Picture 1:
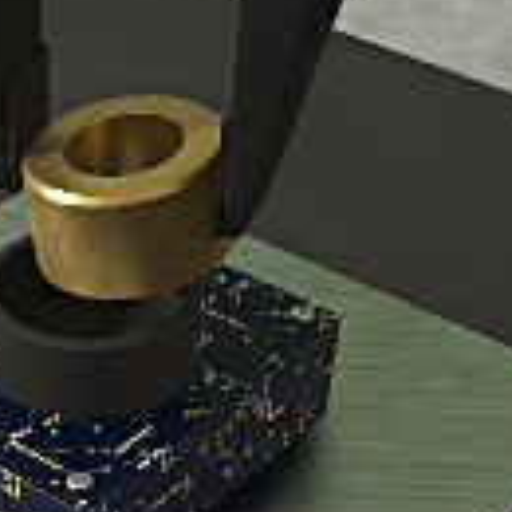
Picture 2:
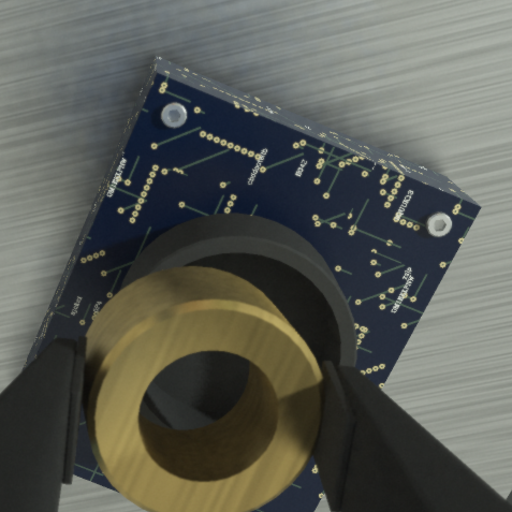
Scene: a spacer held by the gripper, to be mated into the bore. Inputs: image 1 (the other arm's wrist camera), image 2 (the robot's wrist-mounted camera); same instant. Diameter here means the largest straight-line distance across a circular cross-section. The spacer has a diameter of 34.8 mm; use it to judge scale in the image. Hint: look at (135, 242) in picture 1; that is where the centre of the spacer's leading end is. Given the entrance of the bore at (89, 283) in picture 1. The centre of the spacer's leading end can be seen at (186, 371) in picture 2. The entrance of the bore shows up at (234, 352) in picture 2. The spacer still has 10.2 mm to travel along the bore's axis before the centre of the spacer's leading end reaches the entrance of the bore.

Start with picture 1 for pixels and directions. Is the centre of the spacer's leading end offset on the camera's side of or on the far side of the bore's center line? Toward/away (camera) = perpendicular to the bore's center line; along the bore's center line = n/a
Camera's side

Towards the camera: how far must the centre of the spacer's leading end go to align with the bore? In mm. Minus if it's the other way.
-3.3

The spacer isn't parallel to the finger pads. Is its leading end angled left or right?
Right

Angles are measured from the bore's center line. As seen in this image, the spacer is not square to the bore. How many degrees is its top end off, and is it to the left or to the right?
8.3 degrees, to the left
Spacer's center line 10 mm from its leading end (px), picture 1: (129, 188)
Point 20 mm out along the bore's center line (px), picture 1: (92, 179)
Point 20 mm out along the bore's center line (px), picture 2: (244, 404)
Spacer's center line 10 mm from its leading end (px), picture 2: (198, 395)
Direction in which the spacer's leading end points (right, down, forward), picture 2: [-0.07, -0.26, 0.96]
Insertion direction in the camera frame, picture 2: [0.07, -0.30, 0.95]
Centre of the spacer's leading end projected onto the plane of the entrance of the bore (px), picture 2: (184, 346)
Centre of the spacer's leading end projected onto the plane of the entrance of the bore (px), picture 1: (132, 293)

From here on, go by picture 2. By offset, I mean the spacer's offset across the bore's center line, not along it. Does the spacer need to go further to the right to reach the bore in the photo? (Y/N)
Y
